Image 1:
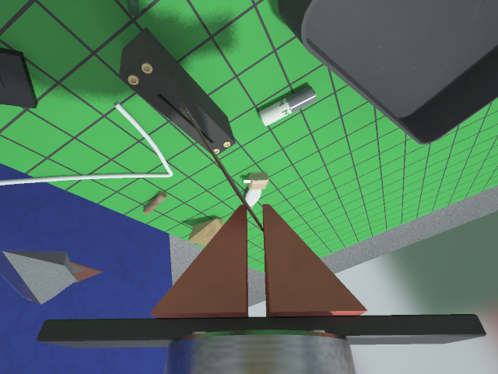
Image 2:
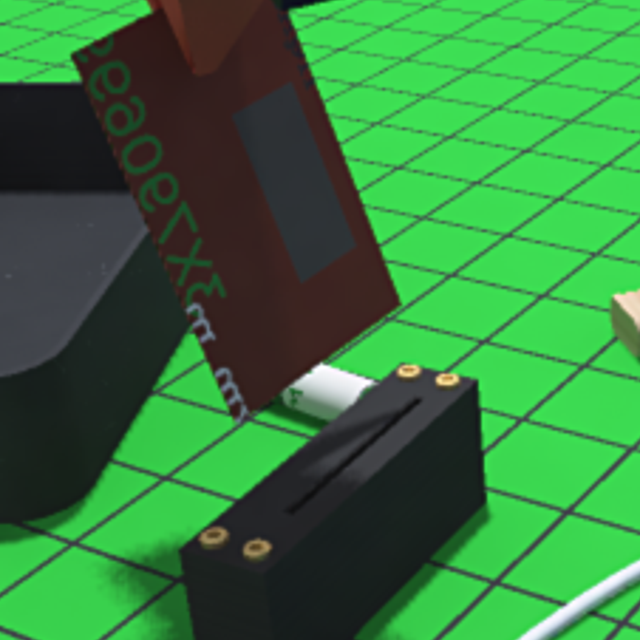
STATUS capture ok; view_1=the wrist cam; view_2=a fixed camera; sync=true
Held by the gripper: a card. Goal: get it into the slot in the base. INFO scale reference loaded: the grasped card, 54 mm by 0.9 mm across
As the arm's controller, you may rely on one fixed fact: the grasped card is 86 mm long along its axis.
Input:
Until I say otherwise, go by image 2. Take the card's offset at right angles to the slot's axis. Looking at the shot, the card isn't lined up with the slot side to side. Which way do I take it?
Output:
Right
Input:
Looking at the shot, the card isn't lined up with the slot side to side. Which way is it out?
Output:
Left
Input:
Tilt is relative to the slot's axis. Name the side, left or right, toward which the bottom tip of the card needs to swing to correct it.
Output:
left
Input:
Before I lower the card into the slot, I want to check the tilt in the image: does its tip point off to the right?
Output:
Yes
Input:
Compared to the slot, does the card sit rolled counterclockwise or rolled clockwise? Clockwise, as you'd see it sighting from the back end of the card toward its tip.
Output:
Clockwise
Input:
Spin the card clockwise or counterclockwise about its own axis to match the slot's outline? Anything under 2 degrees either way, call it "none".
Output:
Counterclockwise
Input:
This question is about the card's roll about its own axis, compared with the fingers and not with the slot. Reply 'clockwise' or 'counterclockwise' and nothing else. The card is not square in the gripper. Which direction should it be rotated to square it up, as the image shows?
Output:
clockwise
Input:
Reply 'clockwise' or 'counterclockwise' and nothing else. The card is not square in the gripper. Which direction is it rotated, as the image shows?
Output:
counterclockwise
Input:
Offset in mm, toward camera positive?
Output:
-6.0 mm
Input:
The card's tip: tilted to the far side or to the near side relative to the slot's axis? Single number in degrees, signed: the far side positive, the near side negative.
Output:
-6
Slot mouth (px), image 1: (188, 121)
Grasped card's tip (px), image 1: (203, 136)
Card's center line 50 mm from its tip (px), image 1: (230, 179)
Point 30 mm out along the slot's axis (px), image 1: (193, 150)
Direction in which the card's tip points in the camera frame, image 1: [-0.42, -0.59, 0.69]
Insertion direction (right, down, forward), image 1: [-0.24, -0.78, 0.58]
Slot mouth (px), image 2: (357, 451)
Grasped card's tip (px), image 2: (322, 362)
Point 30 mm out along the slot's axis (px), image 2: (344, 336)
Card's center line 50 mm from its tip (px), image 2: (238, 161)
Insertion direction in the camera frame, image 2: [0.04, 0.87, 0.49]
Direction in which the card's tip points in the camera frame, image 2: [0.31, 0.86, 0.42]
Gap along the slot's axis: 20.9 mm
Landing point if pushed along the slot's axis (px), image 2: (331, 441)
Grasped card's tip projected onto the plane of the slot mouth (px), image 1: (199, 116)
